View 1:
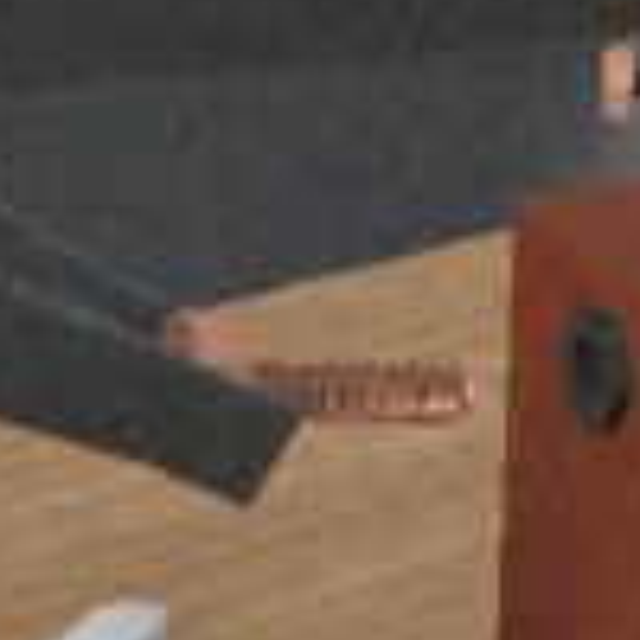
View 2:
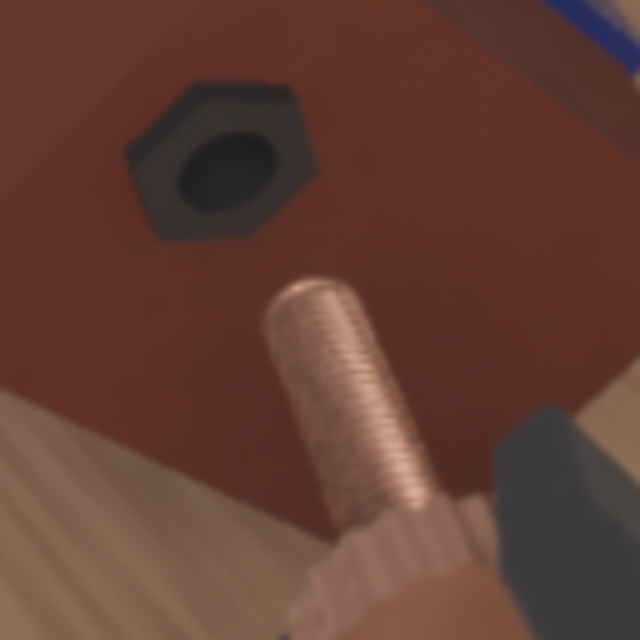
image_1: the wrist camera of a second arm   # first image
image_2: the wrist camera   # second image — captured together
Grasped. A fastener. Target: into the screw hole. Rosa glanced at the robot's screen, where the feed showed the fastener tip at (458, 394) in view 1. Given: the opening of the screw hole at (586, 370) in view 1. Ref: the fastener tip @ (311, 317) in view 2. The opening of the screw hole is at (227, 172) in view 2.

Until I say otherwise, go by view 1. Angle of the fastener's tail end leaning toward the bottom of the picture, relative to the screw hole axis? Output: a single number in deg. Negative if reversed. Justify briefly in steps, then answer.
Leading end at (458, 394)
20 mm back along its center line: (314, 392)
If it were straight, that would be at (311, 416)
The difference has a component of 23.2 px toward the top of the picture
At about 8.04 px/mm, that's 23.2 / 8.04 = 2.9 mm
Its tail end leans asin(2.9 / 20) = 8° that way, so its leading end points toward the bottom of the picture
=> -8
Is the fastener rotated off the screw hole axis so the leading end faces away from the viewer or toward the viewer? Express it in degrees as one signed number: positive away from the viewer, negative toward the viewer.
5
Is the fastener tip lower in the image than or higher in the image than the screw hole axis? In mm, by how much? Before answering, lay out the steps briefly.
Leading end at (458, 394), screw hole at (586, 370)
Gap along the axis ≈ 18.2 mm
Pushed straight in, it lands at (588, 375)
Its miss has a component of 5.2 px toward the bottom of the picture
Scale that way ≈ 7.75 px/mm
Offset = 5.2 / 7.75 = 0.7 mm
=> Lower, 0.7 mm
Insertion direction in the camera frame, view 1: [0.95, -0.12, 0.30]
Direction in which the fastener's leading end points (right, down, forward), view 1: [0.93, 0.03, 0.36]
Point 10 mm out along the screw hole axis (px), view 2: (267, 251)
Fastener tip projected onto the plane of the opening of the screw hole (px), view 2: (237, 168)
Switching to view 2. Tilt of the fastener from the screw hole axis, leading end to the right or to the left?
Right
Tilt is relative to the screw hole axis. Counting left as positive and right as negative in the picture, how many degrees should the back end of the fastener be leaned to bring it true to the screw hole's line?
-3°
